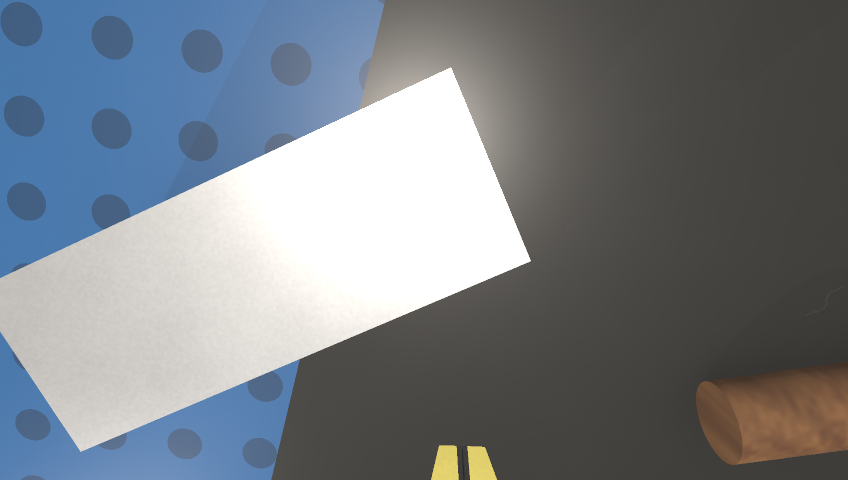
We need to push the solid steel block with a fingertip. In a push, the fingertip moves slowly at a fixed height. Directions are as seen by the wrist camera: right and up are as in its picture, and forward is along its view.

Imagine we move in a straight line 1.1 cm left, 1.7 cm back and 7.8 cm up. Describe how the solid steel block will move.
It slides, and turns counterclockwise by about 40° (seen from above).

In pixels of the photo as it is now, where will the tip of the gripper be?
(404, 69)

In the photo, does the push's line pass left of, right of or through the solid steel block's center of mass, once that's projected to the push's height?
Right of it

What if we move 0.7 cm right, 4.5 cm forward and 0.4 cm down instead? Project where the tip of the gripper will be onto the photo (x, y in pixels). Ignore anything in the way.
(473, 408)

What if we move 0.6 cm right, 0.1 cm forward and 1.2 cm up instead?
(487, 406)

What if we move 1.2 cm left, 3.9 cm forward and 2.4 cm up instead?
(409, 319)

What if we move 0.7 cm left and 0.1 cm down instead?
(427, 468)

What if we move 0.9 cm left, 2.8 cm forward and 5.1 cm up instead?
(419, 225)
